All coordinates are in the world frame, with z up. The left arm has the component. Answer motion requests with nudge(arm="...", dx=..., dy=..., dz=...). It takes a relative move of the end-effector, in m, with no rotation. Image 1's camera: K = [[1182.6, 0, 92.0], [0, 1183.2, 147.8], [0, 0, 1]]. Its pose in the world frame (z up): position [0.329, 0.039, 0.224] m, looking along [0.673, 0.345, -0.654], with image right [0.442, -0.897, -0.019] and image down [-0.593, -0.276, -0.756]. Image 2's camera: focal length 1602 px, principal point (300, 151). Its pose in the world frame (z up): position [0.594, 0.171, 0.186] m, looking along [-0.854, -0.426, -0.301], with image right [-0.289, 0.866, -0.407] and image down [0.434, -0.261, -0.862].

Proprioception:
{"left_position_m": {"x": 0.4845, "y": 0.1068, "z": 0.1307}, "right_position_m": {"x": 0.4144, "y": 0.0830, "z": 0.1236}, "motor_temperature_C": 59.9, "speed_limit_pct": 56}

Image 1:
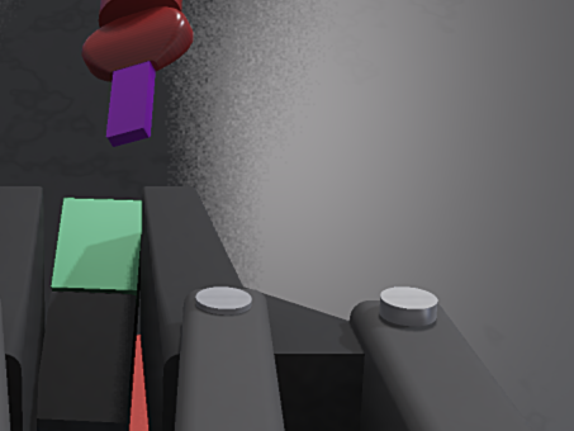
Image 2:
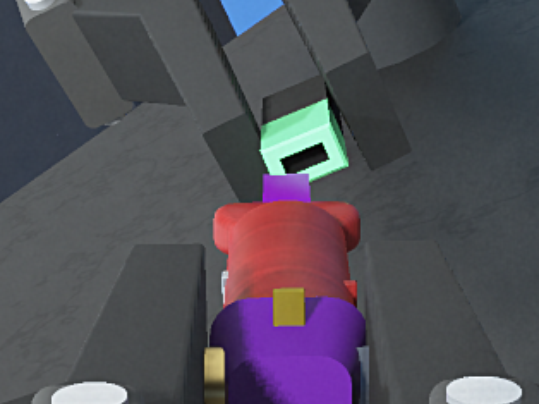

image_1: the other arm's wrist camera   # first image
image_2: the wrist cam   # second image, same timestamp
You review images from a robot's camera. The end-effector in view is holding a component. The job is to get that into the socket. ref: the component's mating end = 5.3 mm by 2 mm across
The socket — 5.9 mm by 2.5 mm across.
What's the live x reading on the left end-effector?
0.4845 m
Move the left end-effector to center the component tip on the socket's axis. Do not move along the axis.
nudge(arm="left", dx=-0.0006, dy=0.0019, dz=-0.0014)
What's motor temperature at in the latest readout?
59.9 C
